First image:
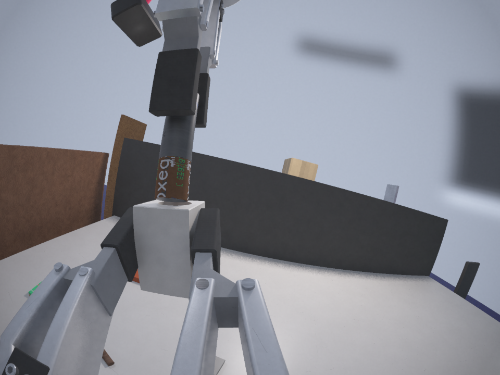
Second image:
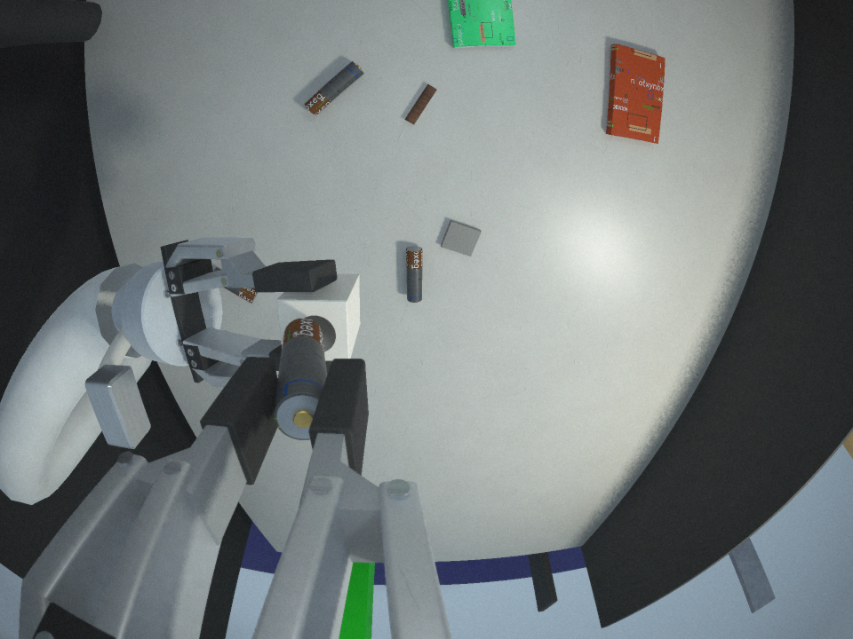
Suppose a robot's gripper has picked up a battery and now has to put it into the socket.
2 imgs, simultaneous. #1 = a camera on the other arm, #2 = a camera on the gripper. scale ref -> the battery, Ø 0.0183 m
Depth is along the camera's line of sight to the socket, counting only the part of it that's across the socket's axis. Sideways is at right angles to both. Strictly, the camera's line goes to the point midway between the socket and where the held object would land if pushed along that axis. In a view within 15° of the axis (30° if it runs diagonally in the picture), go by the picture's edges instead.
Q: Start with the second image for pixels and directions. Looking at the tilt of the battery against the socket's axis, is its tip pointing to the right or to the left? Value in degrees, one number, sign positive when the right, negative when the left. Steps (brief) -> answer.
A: Tip at [303, 336]
50 mm back along its center line: [302, 392]
If it were straight, that would be at [269, 395]
The difference has a component of 28.4 px to the right
At about 2.9 px/mm, that's 28.4 / 2.9 = 9.8 mm
Its back end leans asin(9.8 / 50) = 11° that way, so its tip points to the left
Answer: -11
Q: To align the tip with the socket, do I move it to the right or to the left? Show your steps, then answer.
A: Tip at [303, 336], socket at [315, 334]
Gap along the axis ≈ 2.1 mm
Pushed straight in, it lands at [304, 334]
Its miss has a component of 10.3 px to the left
Scale that way ≈ 2.12 px/mm
Offset = 10.3 / 2.12 = 4.9 mm
Answer: right
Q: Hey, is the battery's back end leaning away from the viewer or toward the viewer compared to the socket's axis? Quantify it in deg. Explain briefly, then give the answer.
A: Tip at [303, 336]
50 mm back along its center line: [302, 392]
If it were straight, that would be at [269, 395]
The difference has a component of 15.9 px toward the viewer
At about 2.26 px/mm, that's 15.9 / 2.26 = 7.0 mm
Its back end leans asin(7.0 / 50) = 8° that way, so its tip points away from the viewer
Answer: toward, 8 degrees
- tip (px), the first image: [171, 200]
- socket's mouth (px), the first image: [174, 203]
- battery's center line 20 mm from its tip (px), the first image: [174, 164]
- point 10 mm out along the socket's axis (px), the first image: [175, 185]
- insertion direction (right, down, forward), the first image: [-0.04, 1.00, 0.05]
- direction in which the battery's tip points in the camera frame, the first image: [-0.02, 0.98, -0.19]
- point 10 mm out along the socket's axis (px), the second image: [311, 343]
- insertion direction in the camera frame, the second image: [-0.06, -0.37, 0.93]
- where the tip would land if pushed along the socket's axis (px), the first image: [171, 204]
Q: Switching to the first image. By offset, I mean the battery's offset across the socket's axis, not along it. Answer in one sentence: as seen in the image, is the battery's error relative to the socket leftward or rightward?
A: Its error is leftward.
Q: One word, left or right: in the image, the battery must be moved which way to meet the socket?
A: right
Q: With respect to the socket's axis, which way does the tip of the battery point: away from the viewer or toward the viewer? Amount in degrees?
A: toward, 13 degrees
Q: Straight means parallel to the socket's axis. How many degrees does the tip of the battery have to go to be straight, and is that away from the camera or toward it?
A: 13°, away from the camera
